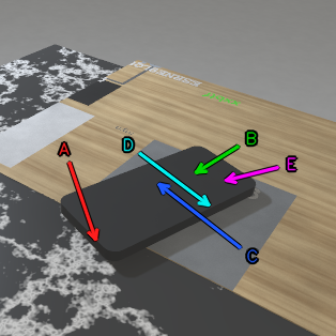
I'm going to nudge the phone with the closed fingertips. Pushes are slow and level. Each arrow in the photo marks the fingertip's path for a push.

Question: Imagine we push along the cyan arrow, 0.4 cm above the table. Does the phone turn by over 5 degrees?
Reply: Yes.
